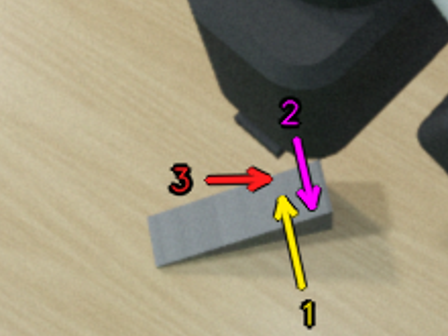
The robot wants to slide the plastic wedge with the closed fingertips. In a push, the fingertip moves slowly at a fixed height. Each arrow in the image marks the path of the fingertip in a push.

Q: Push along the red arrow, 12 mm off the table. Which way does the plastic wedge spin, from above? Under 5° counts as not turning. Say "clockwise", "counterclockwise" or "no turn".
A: no turn
